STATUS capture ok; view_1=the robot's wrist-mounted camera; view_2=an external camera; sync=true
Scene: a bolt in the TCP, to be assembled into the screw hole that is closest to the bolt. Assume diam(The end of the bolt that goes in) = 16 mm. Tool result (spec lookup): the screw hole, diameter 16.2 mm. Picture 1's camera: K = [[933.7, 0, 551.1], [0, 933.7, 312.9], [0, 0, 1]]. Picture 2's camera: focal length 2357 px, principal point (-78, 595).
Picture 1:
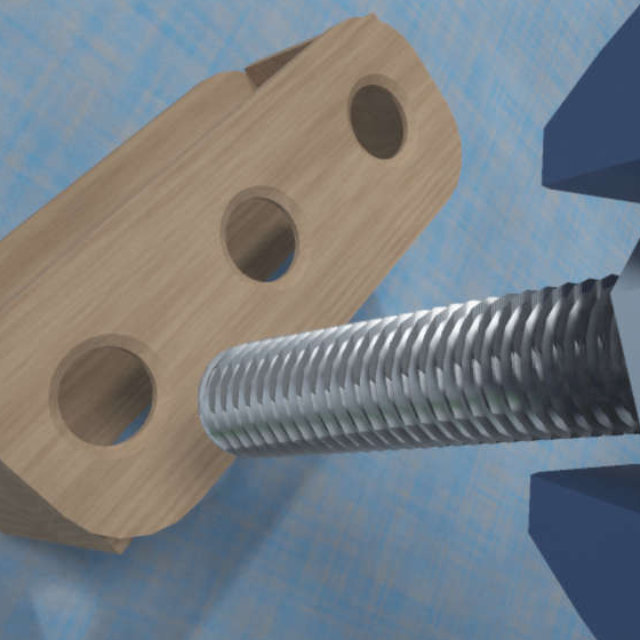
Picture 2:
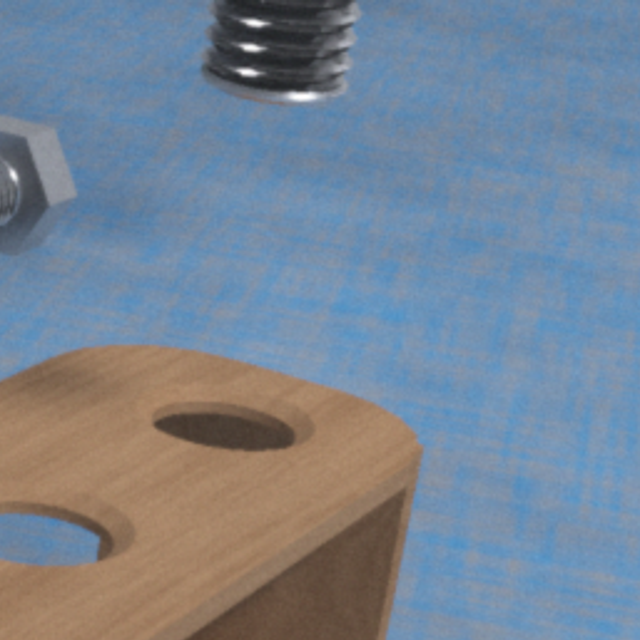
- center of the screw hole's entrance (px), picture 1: (113, 396)
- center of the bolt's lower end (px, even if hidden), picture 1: (247, 400)
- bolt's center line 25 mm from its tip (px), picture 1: (369, 385)
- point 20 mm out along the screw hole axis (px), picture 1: (179, 393)
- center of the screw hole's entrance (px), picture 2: (225, 416)
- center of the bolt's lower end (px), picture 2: (272, 84)
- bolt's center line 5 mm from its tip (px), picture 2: (279, 37)
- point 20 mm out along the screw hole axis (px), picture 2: (252, 244)
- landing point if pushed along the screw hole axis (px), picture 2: (221, 411)
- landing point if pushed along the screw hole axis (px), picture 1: (113, 404)
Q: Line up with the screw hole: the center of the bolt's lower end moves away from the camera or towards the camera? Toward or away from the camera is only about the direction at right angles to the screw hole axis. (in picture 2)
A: towards
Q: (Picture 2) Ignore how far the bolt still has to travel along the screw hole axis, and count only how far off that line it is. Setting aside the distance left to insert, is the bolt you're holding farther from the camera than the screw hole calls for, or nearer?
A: Farther
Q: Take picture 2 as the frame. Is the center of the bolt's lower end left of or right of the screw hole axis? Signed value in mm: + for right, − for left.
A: -0.5
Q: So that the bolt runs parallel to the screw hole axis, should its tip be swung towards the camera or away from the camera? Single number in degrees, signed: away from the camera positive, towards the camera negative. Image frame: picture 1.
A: 0.8
